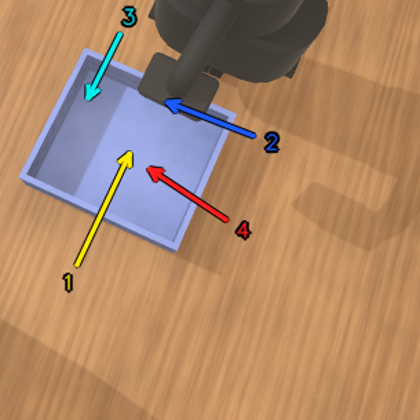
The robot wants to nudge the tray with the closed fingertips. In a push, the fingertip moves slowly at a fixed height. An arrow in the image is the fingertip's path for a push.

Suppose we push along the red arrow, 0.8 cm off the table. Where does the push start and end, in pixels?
From [226, 220] to [149, 169]

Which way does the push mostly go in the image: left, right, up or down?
left

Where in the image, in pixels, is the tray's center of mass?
[128, 152]

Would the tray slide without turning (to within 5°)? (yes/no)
yes
